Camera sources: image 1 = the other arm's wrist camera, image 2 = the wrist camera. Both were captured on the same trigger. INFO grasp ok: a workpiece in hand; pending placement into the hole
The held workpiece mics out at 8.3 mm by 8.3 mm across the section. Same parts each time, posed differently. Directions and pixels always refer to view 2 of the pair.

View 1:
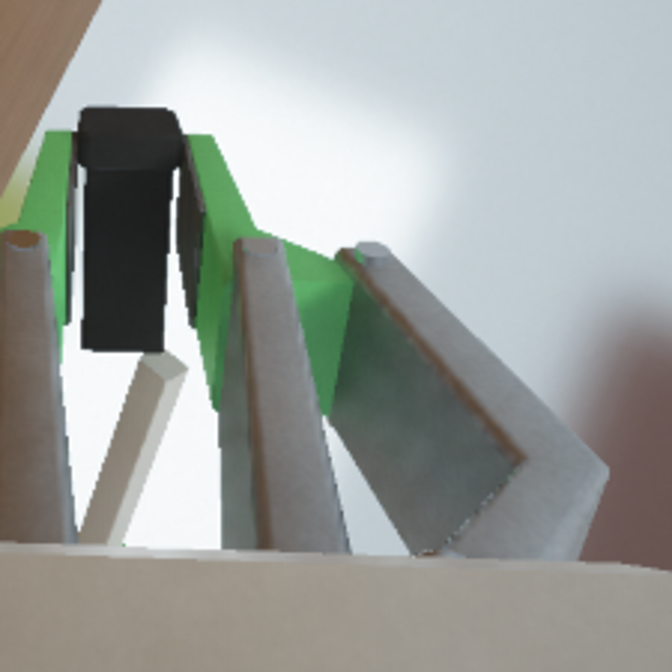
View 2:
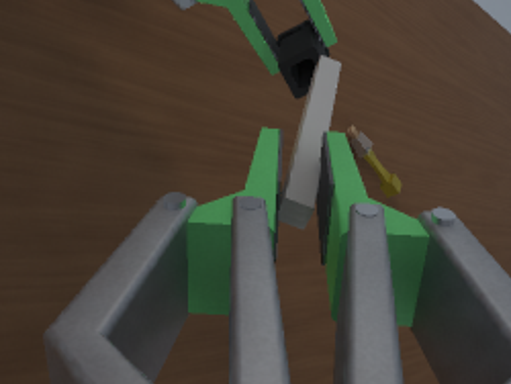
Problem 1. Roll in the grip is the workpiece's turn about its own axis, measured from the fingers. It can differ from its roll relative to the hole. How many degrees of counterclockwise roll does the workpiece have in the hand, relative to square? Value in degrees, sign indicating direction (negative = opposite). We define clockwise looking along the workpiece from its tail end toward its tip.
-16

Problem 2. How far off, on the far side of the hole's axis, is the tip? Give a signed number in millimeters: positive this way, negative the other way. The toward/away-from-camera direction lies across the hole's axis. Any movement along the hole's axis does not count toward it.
-3.2
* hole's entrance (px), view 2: (305, 73)
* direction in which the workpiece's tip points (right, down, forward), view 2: [0.19, -0.56, 0.81]

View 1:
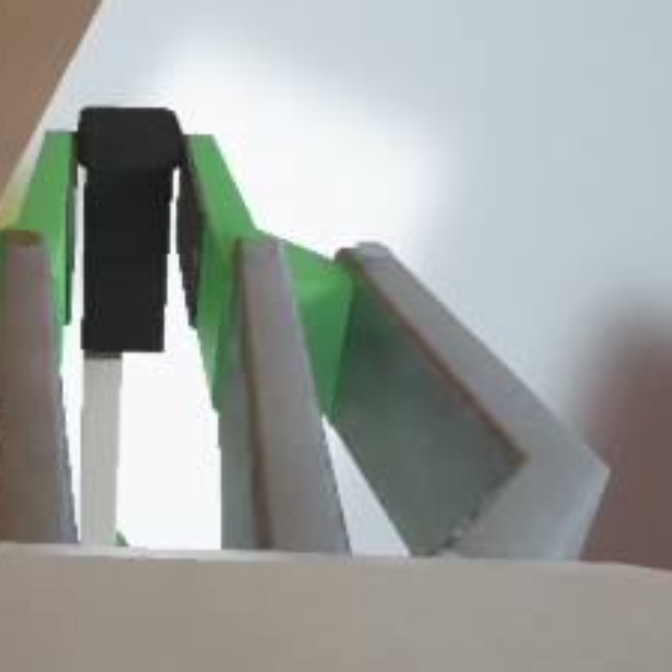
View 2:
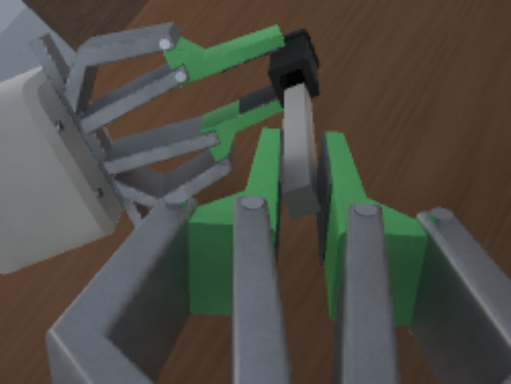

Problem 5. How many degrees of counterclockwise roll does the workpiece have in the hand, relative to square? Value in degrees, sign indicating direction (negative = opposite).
+25

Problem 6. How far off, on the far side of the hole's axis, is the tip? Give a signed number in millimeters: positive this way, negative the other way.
+3.5
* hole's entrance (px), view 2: (294, 83)
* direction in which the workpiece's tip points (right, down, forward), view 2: [0.03, -0.40, 0.92]

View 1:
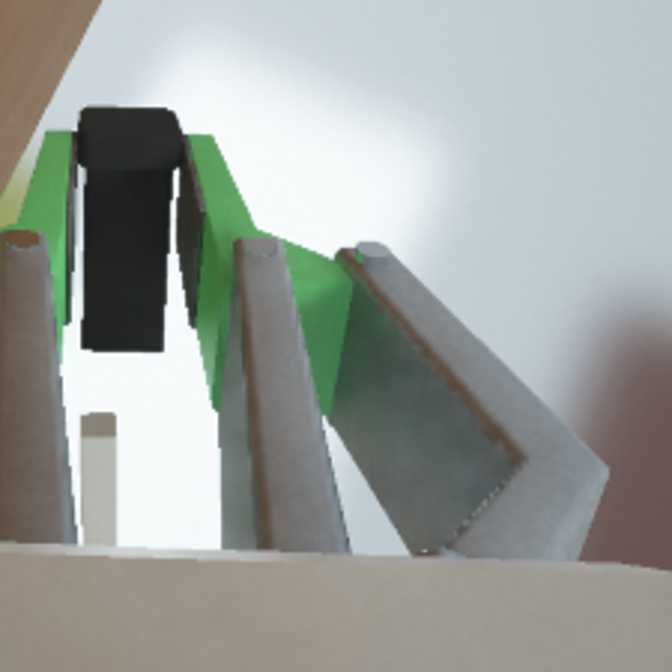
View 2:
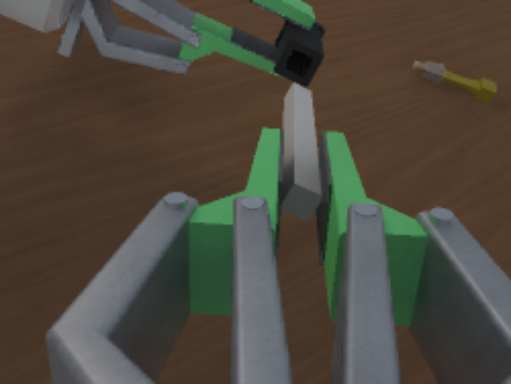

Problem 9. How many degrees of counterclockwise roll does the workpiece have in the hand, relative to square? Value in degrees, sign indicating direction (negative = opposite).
-25

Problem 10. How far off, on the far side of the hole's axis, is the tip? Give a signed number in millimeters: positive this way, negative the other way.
+4.8
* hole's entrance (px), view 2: (298, 63)
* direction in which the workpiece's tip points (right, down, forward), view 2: [0.03, -0.40, 0.92]

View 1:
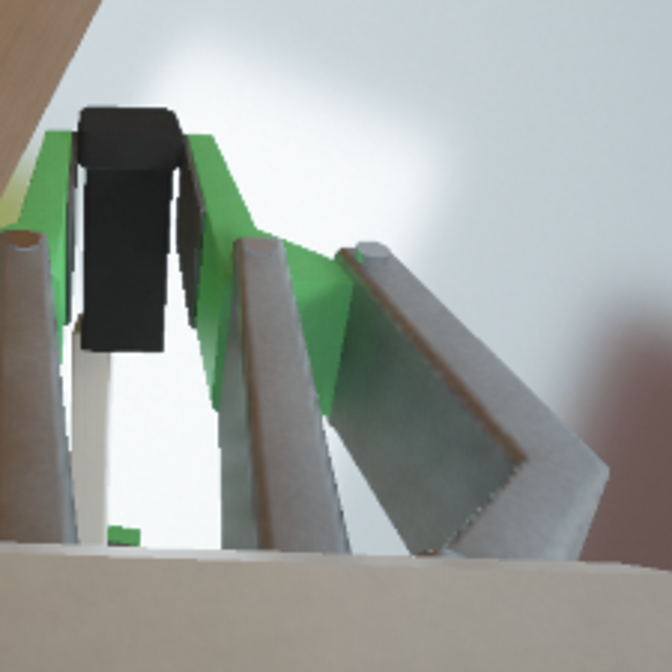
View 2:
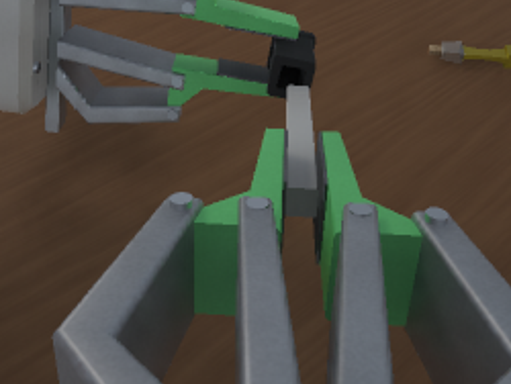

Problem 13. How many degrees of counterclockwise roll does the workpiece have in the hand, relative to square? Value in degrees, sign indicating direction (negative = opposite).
0

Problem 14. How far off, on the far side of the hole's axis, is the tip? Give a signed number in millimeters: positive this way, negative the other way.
+6.4
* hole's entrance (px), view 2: (291, 79)
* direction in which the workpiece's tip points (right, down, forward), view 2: [0.03, -0.40, 0.92]

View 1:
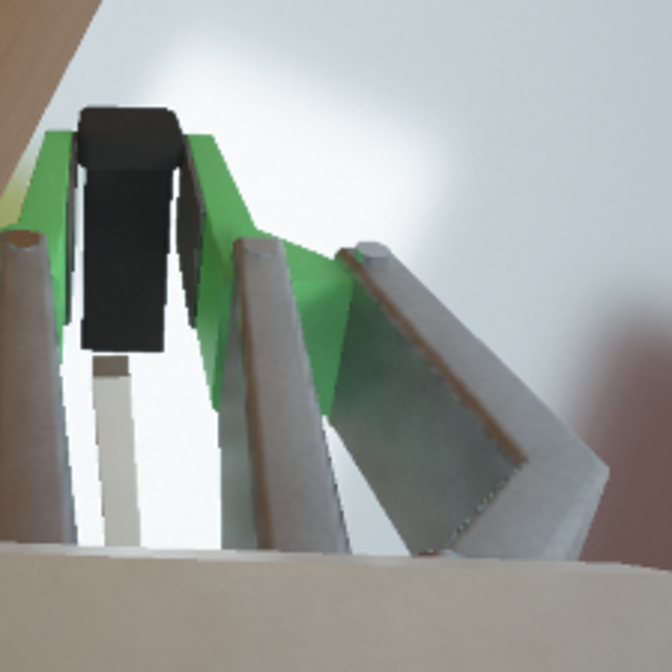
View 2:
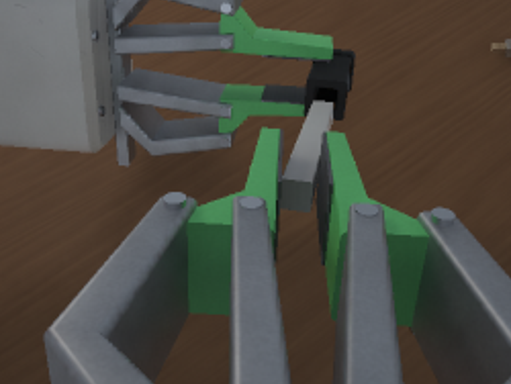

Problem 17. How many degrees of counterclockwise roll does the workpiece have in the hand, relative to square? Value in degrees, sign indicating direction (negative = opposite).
-1

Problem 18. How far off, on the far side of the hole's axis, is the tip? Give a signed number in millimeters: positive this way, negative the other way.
+2.0
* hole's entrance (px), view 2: (325, 99)
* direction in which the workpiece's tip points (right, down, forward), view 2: [0.17, -0.30, 0.94]
